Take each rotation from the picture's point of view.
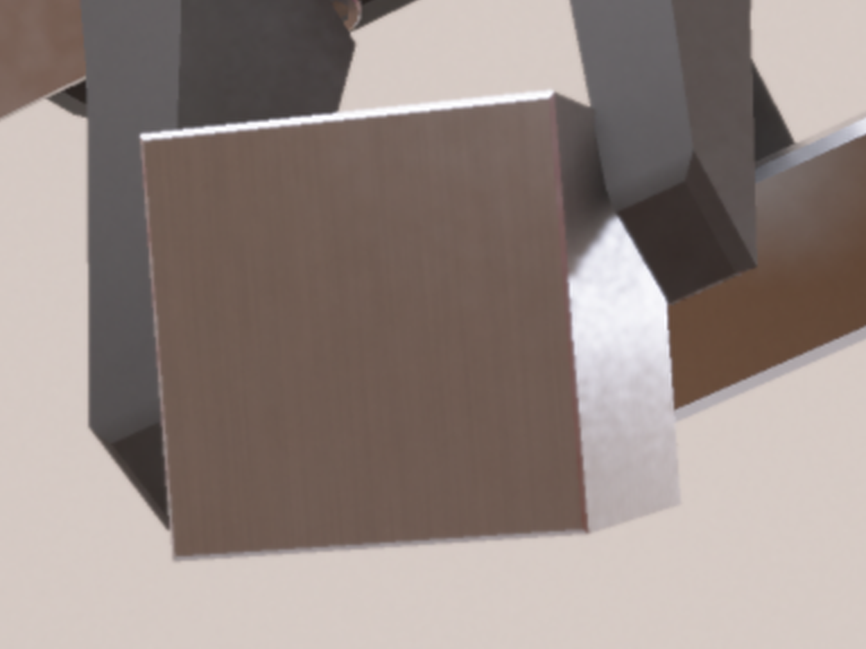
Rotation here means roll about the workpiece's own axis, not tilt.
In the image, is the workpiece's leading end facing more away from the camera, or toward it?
toward
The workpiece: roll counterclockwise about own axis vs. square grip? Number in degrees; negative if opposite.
-19
